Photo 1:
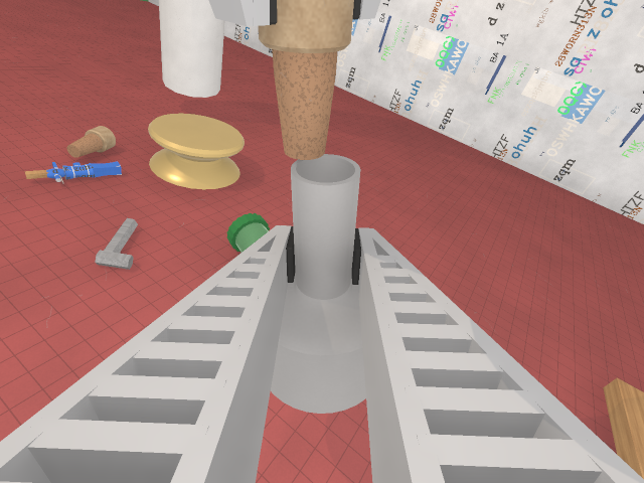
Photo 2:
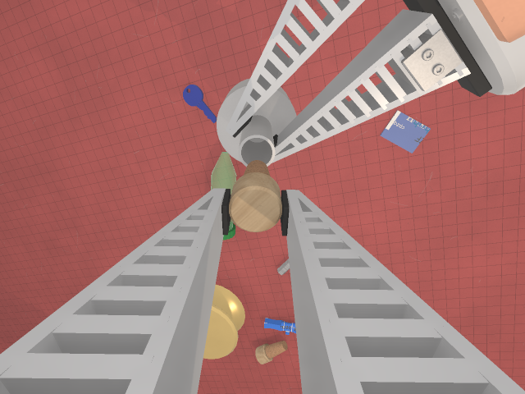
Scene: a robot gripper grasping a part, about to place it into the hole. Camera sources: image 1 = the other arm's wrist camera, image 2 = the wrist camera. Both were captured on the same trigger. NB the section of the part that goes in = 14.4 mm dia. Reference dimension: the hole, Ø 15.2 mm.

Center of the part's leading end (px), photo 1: (304, 151)
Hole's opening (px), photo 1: (325, 168)
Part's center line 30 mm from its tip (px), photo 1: (305, 17)
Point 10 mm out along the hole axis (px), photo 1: (326, 129)
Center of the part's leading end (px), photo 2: (257, 170)
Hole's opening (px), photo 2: (256, 152)
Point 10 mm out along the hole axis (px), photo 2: (256, 160)
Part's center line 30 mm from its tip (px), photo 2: (255, 199)
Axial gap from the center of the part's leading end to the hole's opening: 1.9 mm
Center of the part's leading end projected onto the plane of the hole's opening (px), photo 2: (257, 168)
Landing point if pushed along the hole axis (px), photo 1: (304, 157)
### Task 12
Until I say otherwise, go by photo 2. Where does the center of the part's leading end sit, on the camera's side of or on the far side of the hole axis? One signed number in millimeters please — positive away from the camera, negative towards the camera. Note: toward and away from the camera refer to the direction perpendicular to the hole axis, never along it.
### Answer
8.4
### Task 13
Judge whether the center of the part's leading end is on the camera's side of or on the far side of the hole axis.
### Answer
Far side
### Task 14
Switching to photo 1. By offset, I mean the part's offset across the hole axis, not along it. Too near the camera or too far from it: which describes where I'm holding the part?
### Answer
Too far from it.
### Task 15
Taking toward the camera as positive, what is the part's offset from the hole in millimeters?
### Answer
-6.4 mm
